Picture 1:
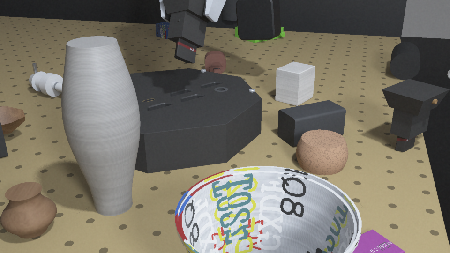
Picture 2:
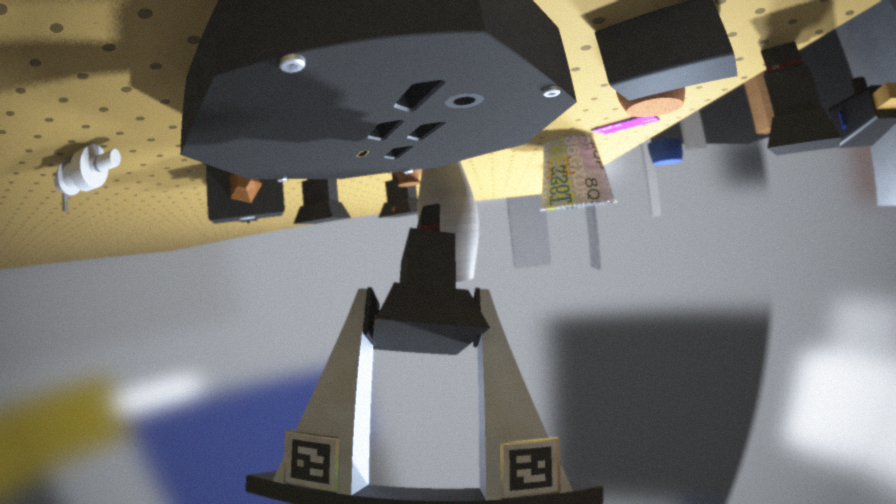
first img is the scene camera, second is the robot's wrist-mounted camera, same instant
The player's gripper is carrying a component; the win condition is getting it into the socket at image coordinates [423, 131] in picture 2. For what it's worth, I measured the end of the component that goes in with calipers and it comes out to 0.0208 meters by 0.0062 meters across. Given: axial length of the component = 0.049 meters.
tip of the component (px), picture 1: (183, 60)
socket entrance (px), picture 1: (191, 97)
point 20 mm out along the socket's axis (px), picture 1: (190, 74)
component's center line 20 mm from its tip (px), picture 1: (186, 35)
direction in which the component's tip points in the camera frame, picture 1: [-0.13, 0.98, -0.14]
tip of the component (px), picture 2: (427, 217)
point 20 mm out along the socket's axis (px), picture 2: (429, 181)
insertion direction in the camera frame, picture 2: [-0.12, -0.99, -0.05]
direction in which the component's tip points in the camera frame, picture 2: [0.00, -0.87, 0.49]
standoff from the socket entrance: 32.9 mm
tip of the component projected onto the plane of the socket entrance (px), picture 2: (418, 136)
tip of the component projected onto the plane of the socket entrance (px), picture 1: (185, 99)

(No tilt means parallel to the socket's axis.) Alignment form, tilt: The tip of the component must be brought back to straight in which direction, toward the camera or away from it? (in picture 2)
The tip must be brought back 32.6° toward the camera.

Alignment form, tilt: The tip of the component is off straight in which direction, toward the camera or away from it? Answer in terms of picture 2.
The tip is off straight by 32.6° away from the camera.

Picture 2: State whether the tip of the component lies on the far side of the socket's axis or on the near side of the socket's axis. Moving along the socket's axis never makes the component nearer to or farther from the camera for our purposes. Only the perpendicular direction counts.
far side

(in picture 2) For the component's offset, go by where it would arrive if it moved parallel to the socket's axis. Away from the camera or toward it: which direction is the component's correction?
Toward the camera.

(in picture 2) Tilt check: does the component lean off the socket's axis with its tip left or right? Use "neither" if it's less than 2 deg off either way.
right

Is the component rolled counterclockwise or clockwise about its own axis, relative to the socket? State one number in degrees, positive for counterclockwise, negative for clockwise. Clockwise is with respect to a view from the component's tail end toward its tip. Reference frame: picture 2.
12.4

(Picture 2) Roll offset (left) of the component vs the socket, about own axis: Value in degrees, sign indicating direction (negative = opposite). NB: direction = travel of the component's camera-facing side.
12.4

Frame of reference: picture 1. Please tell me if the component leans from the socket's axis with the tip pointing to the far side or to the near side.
near side

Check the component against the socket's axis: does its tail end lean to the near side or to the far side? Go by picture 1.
far side

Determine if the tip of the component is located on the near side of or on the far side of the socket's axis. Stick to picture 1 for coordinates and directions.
near side
